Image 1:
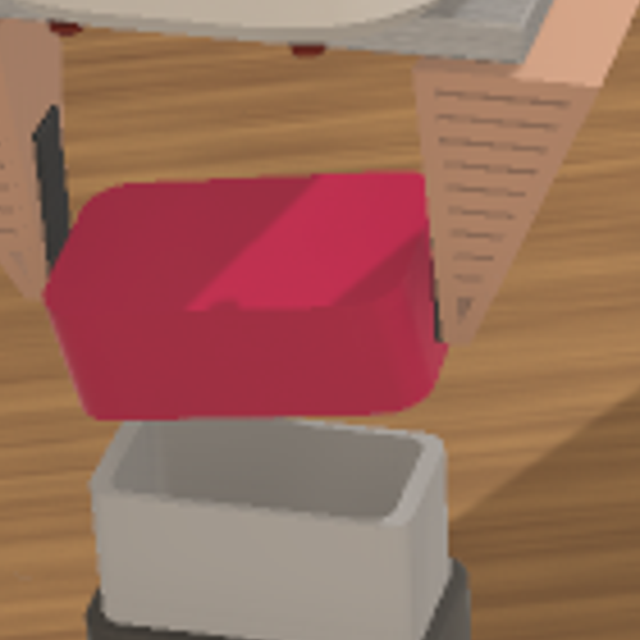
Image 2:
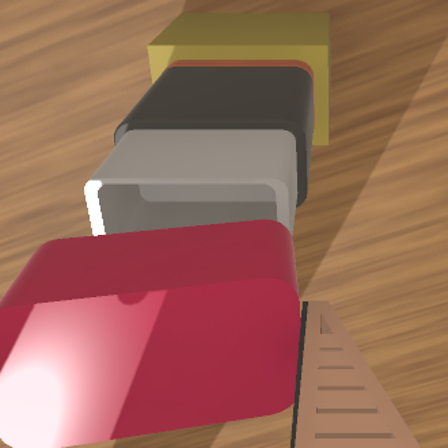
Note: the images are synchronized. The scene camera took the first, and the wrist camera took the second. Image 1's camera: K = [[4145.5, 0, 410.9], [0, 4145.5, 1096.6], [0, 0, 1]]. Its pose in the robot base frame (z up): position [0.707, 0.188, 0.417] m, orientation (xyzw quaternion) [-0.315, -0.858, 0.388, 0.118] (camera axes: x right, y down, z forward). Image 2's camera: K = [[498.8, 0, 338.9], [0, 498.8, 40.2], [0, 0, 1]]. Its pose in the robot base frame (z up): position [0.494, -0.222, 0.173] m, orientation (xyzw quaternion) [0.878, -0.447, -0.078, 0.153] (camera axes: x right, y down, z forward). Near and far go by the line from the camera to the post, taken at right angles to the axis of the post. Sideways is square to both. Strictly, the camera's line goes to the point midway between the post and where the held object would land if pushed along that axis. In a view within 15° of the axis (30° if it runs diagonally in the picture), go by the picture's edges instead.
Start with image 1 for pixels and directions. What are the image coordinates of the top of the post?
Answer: (267, 464)
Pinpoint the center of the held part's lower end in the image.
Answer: (272, 351)
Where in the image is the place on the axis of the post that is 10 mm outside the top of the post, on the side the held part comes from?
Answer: (263, 407)
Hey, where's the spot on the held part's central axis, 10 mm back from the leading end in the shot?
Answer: (255, 297)
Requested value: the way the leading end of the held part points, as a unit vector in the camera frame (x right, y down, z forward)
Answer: [0.23, 0.66, 0.72]
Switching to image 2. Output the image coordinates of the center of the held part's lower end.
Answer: (169, 290)
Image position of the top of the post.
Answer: (190, 221)
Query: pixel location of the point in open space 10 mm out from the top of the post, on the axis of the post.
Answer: (177, 250)
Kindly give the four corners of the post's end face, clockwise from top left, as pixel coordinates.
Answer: (81, 178), (287, 178), (291, 261), (98, 261)
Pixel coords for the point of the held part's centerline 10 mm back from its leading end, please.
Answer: (161, 324)
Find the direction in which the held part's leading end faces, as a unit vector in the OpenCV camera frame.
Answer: [-0.16, -0.21, 0.97]
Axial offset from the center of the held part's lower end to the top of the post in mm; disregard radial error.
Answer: 16.5 mm
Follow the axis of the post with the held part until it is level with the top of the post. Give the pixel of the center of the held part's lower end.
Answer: (190, 238)
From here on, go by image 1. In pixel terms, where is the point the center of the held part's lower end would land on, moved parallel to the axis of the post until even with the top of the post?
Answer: (279, 445)
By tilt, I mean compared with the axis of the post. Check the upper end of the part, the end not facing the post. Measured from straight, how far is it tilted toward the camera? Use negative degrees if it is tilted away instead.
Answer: 4°
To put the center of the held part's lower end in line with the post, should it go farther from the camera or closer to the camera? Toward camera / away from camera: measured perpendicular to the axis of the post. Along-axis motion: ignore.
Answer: closer
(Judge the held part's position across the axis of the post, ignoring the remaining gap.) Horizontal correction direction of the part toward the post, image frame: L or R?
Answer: L
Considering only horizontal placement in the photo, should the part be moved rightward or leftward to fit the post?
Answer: It should be moved leftward.
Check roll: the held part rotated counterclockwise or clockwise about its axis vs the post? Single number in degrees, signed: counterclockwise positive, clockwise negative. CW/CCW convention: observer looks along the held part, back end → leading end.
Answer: 0
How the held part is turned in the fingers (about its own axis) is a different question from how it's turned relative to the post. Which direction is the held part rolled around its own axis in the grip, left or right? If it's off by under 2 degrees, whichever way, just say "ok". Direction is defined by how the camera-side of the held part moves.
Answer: ok
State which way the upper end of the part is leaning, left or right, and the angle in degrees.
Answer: Left, 11 degrees
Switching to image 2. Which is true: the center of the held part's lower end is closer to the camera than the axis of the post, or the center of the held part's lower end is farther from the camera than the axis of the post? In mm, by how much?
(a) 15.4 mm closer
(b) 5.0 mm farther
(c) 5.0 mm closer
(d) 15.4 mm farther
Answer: b
